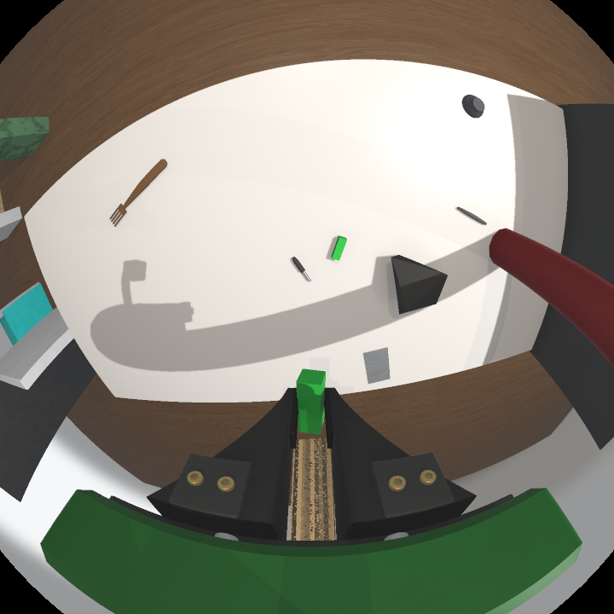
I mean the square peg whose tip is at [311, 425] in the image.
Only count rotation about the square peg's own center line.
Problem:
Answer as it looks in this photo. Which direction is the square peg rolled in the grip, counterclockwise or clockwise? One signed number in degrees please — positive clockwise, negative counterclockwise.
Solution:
13.3

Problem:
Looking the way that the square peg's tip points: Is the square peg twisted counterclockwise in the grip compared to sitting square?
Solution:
No
